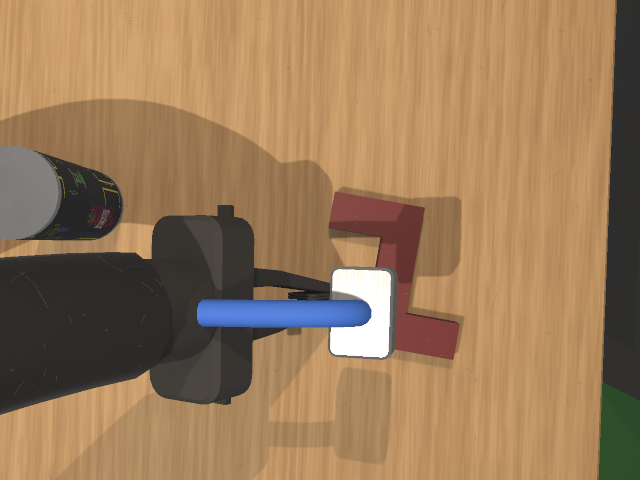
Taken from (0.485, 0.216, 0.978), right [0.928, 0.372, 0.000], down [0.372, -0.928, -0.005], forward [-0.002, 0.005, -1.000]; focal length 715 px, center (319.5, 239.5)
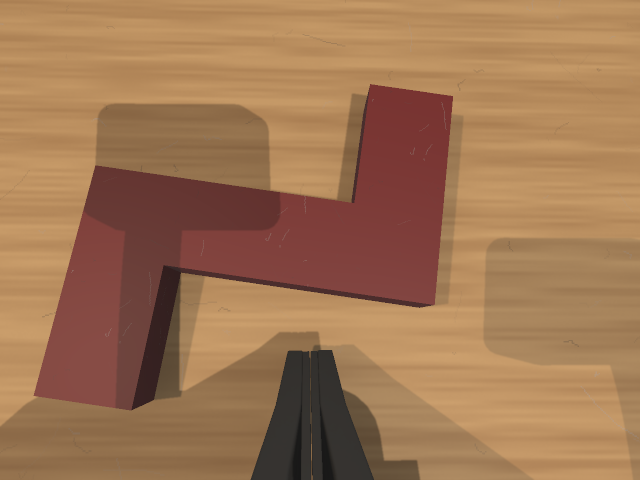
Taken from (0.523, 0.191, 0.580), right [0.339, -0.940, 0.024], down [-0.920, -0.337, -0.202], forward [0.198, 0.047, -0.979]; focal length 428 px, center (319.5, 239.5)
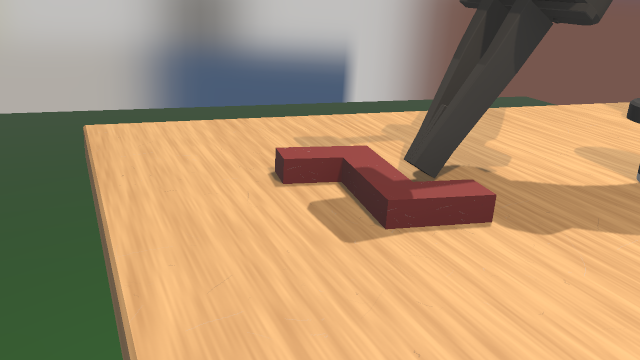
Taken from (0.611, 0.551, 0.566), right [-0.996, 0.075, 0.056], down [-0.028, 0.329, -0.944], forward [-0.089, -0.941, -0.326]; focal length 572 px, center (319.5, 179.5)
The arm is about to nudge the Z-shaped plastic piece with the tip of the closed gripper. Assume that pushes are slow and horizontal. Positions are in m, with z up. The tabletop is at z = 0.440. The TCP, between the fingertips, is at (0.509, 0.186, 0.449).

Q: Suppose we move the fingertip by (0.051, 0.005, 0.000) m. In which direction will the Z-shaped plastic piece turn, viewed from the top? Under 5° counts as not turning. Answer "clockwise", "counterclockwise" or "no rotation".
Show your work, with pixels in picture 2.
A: The push goes from (310, 383) to (352, 218).
In picture 2, it goes mostly up.
The center of mass is at (263, 239).
The push's line passes right of the center of mass.
Pushing up, right of the center of mass, turns it counterclockwise.
Answer: counterclockwise

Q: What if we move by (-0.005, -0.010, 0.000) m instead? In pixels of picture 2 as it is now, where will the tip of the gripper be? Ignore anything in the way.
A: (337, 412)

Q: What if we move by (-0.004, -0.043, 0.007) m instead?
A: (453, 456)

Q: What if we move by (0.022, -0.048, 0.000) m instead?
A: (487, 368)

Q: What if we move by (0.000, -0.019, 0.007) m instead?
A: (374, 409)
